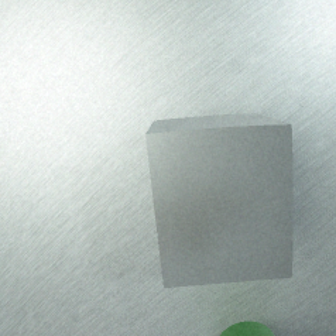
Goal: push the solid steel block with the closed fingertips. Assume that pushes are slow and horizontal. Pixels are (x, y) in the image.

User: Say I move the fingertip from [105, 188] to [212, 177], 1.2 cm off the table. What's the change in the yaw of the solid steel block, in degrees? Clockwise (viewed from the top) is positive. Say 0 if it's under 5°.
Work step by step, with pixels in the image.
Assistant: In the image, it goes mostly right.
The center of mass is at [216, 187]. Projected to the push's height, it's at [211, 176].
The push's line passes through the center of mass.
Pushing right, through the center of mass, slides it with almost no turn.
Answer: 0
